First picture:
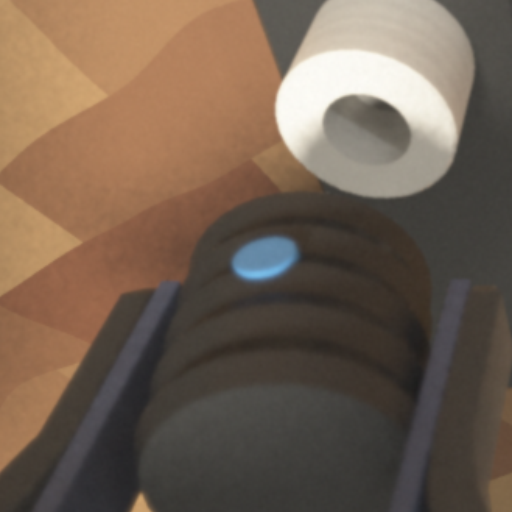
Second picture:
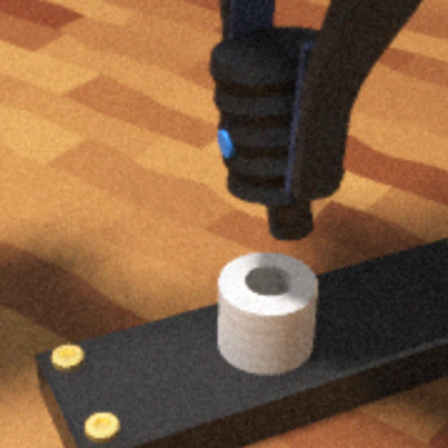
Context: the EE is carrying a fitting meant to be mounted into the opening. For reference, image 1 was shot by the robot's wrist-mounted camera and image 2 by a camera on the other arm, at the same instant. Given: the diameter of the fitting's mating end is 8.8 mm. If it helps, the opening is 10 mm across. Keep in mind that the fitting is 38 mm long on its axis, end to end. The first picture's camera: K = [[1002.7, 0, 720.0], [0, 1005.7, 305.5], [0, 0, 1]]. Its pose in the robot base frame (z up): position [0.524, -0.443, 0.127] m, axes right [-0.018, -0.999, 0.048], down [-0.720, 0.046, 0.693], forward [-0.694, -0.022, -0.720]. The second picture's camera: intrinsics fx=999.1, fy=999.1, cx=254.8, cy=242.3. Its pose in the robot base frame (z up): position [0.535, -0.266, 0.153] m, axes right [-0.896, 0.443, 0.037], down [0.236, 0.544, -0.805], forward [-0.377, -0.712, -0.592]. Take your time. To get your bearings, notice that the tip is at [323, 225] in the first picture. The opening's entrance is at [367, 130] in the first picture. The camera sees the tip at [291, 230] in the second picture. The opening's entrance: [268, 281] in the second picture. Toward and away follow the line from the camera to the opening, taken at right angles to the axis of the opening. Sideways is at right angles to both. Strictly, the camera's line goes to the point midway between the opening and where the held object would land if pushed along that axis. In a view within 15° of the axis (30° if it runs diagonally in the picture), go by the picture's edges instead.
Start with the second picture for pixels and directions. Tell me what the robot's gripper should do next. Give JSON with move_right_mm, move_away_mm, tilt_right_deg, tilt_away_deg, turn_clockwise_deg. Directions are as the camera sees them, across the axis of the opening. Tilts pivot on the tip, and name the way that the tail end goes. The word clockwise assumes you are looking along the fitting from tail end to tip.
{"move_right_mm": -3.9, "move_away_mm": 0.9, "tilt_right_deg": 9, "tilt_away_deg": -6, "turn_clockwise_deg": 0}
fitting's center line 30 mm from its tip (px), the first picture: [295, 415]
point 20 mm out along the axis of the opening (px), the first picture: [326, 241]
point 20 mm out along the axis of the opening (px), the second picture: [273, 199]
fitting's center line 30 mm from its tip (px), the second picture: [274, 86]
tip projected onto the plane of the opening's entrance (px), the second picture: [287, 284]
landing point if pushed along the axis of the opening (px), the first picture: [350, 152]
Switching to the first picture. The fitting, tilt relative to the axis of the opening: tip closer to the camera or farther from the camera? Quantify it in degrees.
farther, 9.6°
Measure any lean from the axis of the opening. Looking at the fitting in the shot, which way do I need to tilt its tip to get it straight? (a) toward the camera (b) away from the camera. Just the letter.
a
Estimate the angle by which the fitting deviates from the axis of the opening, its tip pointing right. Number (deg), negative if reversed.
-6.2
